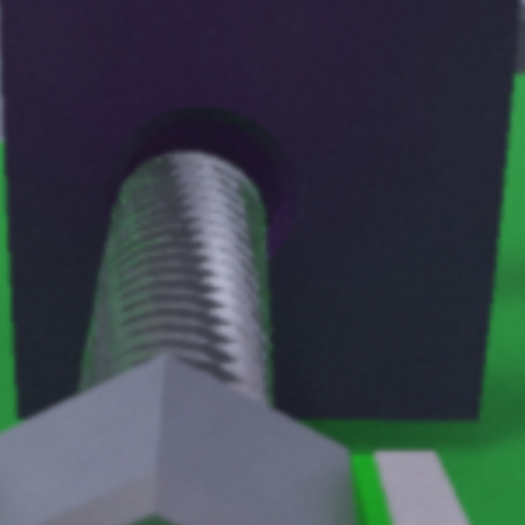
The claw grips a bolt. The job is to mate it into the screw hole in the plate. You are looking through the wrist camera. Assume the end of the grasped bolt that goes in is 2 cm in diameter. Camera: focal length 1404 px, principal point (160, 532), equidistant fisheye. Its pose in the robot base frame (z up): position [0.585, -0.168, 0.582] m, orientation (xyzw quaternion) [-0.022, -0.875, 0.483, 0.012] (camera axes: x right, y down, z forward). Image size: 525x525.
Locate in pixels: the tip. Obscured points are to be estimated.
(188, 219)
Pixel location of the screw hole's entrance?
(200, 198)
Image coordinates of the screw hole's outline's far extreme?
(205, 273)
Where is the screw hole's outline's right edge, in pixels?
(281, 194)
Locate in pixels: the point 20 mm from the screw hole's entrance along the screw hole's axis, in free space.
(205, 252)
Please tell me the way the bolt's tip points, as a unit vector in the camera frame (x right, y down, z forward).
[0.05, -0.60, 0.80]
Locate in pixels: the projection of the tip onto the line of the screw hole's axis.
(201, 208)
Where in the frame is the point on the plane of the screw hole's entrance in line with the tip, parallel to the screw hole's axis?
(188, 209)
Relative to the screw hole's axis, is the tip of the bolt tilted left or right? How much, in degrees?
3.0 degrees right
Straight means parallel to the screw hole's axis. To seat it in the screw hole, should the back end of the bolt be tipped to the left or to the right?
right
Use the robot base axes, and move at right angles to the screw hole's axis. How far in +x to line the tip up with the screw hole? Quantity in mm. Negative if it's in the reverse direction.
-1.7
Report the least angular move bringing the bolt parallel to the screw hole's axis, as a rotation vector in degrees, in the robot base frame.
[5, 0, 3]
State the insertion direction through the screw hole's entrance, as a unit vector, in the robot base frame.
[-0.05, -1.00, 0.00]
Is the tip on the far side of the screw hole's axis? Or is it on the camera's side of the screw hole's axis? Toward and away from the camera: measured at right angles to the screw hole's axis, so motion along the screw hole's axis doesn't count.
Far side
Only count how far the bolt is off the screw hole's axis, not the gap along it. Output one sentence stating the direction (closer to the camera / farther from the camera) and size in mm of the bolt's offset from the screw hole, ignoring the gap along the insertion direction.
The bolt is 1.4 mm farther from the camera.
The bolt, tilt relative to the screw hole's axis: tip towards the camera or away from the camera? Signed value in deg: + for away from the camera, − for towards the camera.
-4.7
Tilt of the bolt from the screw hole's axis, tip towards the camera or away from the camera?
Towards
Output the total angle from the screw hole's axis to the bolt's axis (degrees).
5.6
